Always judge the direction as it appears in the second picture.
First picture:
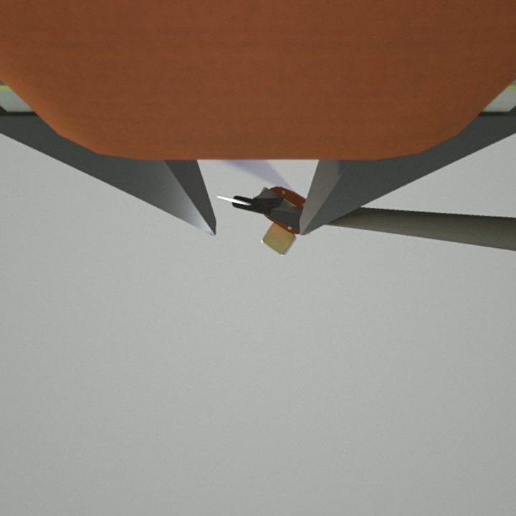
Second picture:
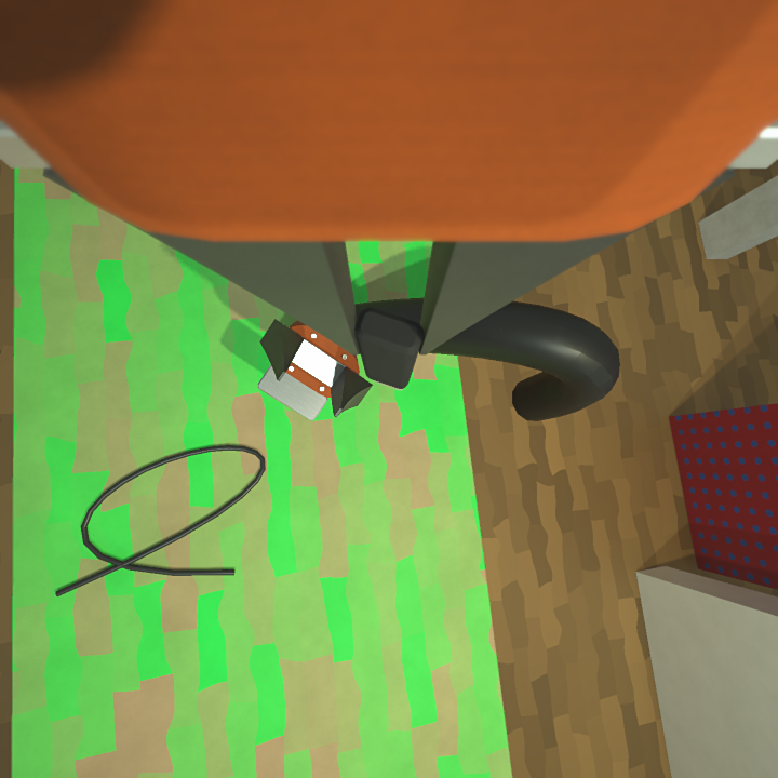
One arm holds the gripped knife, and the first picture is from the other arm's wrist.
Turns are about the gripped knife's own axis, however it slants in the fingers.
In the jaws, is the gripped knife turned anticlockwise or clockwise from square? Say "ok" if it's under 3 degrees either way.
Clockwise
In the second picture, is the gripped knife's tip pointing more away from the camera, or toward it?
Away
